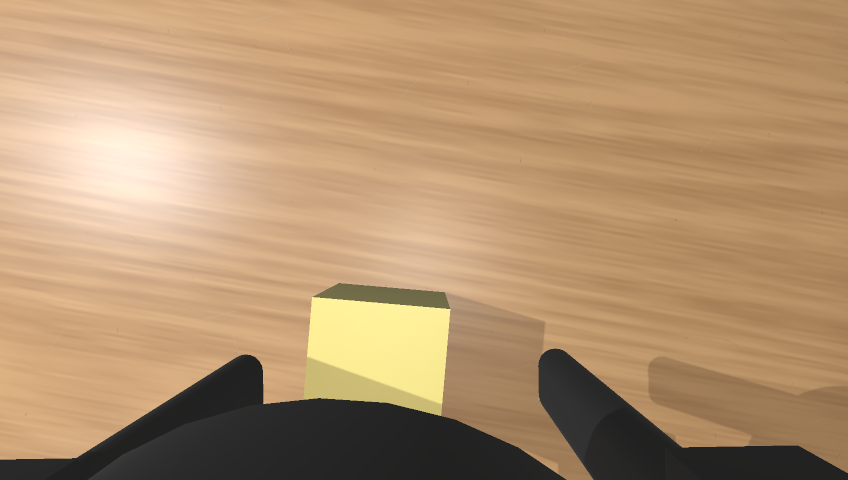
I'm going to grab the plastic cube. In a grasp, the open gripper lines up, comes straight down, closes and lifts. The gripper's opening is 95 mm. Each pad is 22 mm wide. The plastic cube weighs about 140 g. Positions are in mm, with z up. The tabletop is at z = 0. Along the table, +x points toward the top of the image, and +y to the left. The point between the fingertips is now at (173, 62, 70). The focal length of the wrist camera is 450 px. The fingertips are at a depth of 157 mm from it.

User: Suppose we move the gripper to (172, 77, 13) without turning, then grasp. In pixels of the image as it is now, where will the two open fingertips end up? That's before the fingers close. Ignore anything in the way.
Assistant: (276, 347) and (476, 343)

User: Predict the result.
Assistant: It's held firmly, and lifts cleanly.
